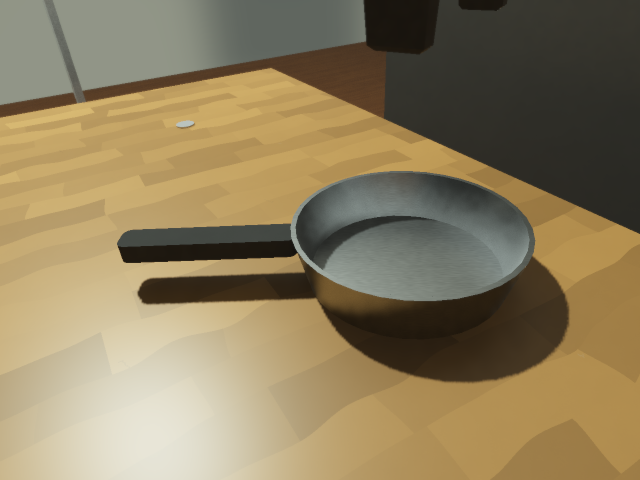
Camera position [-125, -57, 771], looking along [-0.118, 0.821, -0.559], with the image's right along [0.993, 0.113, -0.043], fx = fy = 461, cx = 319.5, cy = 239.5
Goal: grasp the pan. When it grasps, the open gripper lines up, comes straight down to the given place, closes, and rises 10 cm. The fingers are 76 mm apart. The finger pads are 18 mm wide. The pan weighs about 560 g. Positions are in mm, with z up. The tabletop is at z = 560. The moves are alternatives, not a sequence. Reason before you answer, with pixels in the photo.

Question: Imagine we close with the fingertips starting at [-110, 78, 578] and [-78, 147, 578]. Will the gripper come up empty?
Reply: Open fingertips: [400, 420] and [453, 320]
Their height above the table: 18 mm
Way in: a finger hits the pan at [468, 296].
Answer: Yes

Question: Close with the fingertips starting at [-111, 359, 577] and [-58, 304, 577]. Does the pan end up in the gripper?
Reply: Open fingertips: [391, 166] and [454, 194]
Their height above the table: 17 mm
Way in: clear.
Between the pads: nothing. They close 7 mm to the side of it.
Answer: No.
